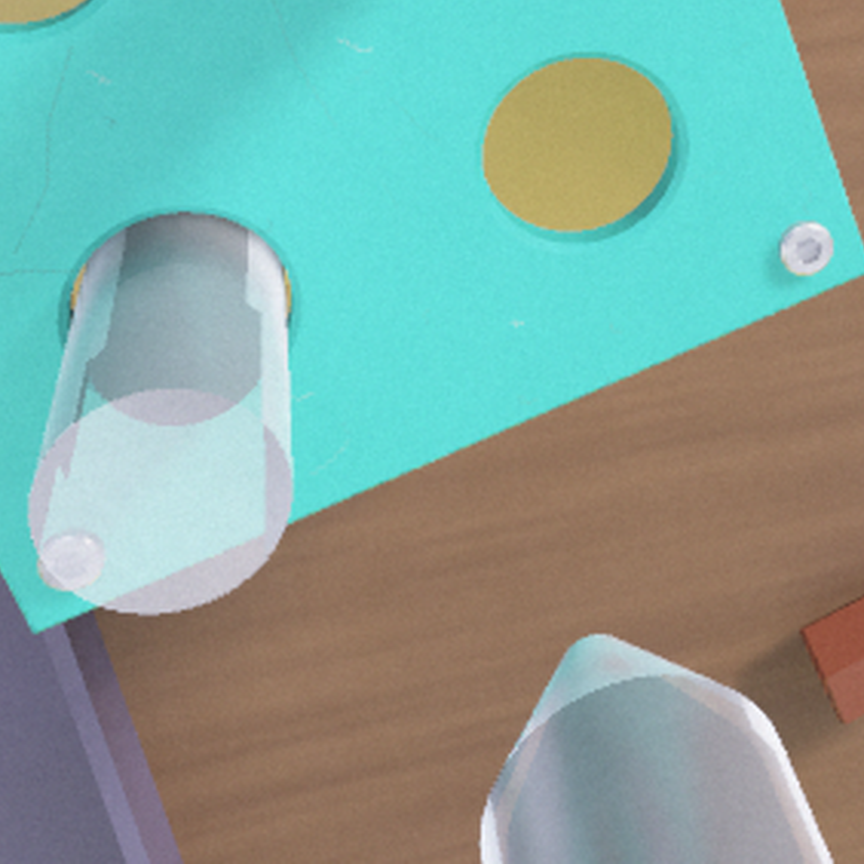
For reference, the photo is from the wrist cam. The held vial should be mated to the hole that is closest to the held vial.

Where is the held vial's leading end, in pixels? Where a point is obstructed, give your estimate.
[594, 665]

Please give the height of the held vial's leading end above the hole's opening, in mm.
65.7

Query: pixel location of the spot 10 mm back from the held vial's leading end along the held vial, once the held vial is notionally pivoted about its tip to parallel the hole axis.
[621, 755]

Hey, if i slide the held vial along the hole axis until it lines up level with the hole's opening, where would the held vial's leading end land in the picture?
[484, 297]

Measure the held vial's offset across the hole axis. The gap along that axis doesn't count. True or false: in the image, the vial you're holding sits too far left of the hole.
True

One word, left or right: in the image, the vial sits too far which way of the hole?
left

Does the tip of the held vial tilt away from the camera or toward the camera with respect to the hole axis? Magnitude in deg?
2 deg toward

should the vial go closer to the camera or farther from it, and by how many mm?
closer to the camera, 9.3 mm

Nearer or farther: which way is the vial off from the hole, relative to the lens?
Farther
